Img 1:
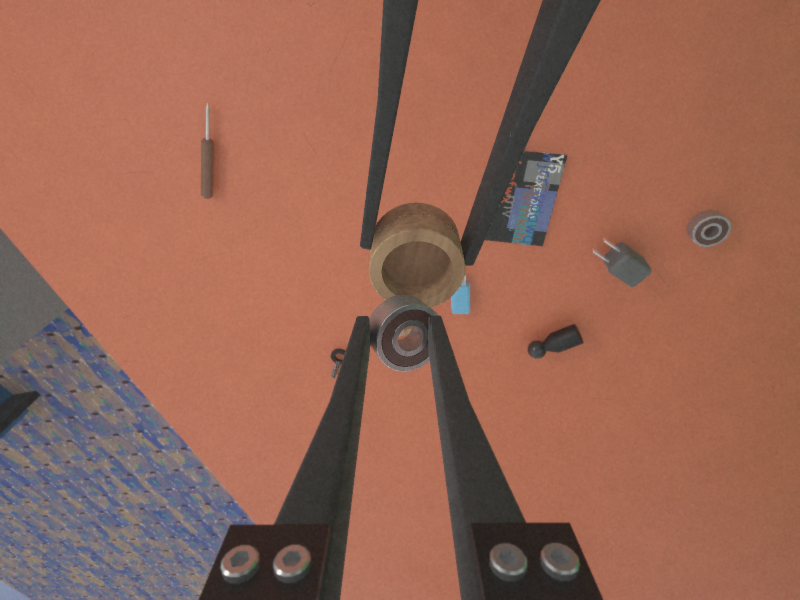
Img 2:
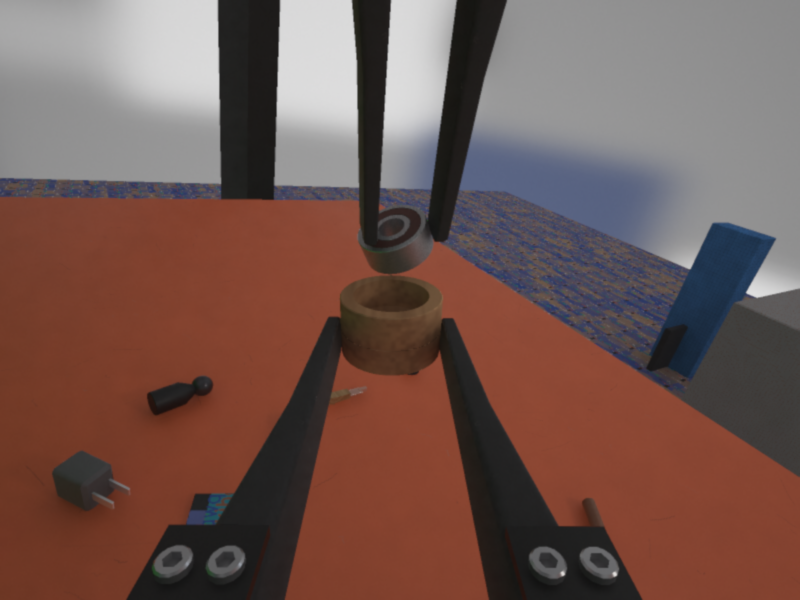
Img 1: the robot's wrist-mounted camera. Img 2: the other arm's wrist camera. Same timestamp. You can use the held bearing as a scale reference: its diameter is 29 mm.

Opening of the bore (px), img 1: (417, 272)
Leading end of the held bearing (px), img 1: (399, 327)
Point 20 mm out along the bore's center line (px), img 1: (419, 302)
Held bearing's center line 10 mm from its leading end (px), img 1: (408, 336)
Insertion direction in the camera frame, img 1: [-0.01, -0.61, 0.79]
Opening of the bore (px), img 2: (391, 294)
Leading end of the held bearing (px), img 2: (399, 249)
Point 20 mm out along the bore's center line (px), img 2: (392, 245)
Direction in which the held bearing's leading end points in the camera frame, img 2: [0.28, 0.65, 0.70]
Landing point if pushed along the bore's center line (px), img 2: (399, 273)
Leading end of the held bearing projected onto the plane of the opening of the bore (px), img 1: (399, 311)
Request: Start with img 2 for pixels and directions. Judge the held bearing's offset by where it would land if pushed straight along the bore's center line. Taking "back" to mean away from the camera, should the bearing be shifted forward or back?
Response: forward
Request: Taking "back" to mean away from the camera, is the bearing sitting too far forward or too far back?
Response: too far back
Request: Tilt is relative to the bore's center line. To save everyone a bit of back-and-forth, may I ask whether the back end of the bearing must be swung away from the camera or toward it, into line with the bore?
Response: Away
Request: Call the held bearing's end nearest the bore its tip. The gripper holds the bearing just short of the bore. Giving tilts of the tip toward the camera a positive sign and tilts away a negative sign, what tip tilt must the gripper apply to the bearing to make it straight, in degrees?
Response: +22°
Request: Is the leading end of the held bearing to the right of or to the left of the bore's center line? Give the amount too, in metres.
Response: 0.003 m right
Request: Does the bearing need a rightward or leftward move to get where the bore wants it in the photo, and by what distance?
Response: Leftward, 3 mm
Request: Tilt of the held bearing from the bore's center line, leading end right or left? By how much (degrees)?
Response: 17° right
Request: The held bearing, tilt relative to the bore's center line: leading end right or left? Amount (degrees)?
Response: 17° right
